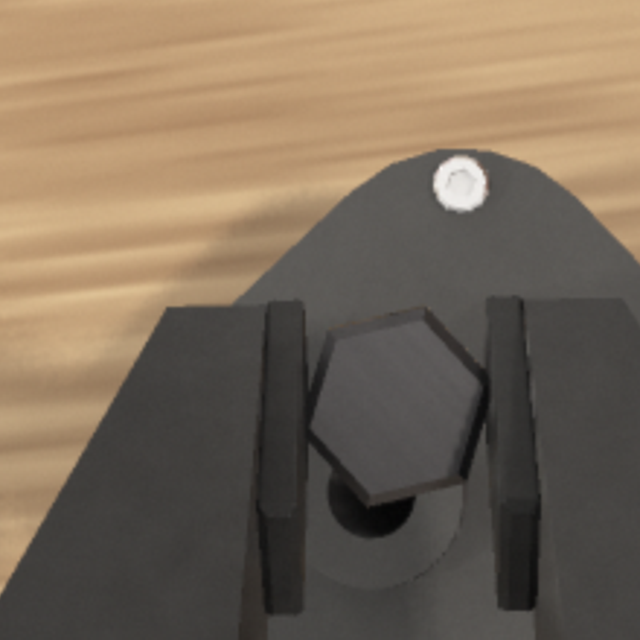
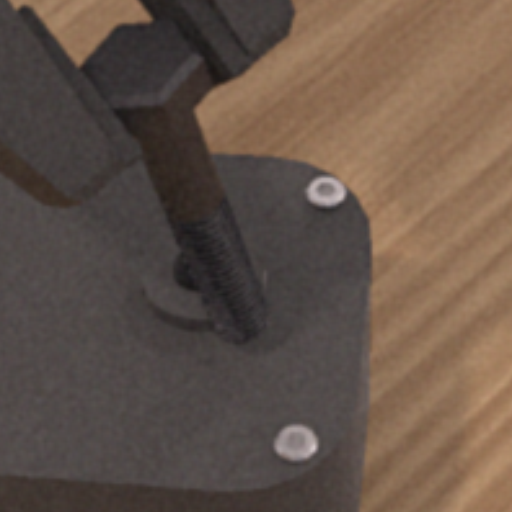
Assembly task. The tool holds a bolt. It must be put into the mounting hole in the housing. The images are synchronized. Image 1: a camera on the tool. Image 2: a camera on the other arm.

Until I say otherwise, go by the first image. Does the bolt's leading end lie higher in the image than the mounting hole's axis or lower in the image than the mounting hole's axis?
higher
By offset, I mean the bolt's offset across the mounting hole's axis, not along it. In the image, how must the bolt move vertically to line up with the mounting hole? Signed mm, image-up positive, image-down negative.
-9 mm
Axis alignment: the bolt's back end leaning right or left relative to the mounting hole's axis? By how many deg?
right, 8 degrees
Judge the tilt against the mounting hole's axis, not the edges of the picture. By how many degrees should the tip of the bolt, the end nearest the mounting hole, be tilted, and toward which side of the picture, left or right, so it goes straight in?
8° to the right
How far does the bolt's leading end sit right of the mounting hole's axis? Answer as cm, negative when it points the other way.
+0.2
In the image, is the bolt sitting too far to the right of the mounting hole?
Yes
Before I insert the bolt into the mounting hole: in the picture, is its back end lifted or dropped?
Dropped
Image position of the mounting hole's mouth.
[371, 491]
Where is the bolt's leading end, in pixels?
[395, 364]
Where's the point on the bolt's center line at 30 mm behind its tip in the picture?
[396, 396]
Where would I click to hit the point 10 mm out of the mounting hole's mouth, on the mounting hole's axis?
[350, 492]
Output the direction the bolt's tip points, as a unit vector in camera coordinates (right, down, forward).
[0.00, 0.15, 0.99]
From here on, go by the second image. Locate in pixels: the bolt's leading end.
[242, 321]
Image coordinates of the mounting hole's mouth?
[202, 268]
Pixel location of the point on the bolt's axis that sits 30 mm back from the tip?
[161, 119]
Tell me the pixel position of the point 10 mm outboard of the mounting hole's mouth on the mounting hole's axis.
[194, 205]
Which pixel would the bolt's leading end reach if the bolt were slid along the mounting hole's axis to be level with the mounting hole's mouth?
[243, 328]
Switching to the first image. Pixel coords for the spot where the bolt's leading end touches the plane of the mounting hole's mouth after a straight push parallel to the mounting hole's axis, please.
[397, 365]
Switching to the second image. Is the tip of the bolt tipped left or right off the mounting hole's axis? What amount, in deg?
right, 10 degrees
